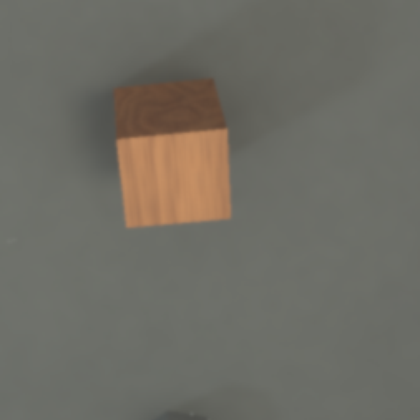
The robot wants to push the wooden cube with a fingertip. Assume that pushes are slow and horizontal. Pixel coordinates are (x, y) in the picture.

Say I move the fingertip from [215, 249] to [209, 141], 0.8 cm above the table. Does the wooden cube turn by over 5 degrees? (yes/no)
yes
